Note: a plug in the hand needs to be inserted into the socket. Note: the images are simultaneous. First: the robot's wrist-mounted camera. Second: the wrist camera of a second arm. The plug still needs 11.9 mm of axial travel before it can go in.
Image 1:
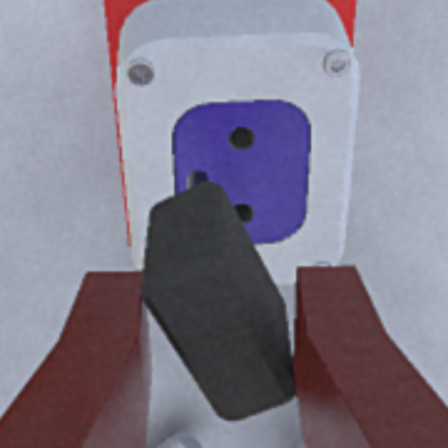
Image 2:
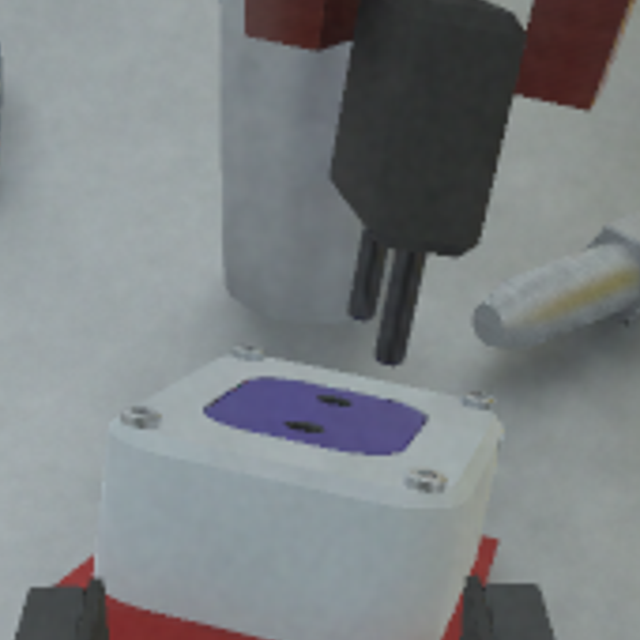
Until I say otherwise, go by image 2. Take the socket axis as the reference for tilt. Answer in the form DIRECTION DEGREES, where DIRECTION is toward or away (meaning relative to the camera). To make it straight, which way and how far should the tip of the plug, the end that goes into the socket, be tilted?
toward 6
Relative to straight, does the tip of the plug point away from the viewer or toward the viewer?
away
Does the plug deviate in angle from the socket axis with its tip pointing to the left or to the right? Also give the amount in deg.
1 degree left
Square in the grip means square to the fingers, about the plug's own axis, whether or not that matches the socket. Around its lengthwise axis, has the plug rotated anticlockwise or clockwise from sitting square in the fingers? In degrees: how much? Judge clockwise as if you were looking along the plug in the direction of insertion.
25 degrees anticlockwise
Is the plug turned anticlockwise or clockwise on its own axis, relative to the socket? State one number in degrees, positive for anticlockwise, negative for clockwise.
25
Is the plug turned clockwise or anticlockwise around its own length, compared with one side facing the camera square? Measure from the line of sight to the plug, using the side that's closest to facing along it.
anticlockwise
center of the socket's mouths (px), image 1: (241, 177)
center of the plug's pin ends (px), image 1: (218, 215)
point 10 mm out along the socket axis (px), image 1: (245, 203)
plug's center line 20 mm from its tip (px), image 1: (219, 267)
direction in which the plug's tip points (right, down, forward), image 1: [0.01, -0.56, 0.83]
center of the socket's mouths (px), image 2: (320, 413)
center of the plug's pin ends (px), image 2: (373, 338)
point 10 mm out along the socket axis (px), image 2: (331, 345)
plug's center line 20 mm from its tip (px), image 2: (402, 198)
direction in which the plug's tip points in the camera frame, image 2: [-0.17, 0.86, 0.49]
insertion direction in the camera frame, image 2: [-0.15, 0.91, 0.39]
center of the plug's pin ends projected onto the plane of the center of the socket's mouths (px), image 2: (359, 419)
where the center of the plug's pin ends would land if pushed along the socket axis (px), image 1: (215, 184)
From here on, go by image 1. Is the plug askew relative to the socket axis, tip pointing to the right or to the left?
right
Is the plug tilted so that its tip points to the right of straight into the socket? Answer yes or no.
yes
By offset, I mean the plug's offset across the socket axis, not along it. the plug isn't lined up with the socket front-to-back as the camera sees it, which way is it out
back, away from the camera
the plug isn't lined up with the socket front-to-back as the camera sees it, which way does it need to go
forward, toward the camera
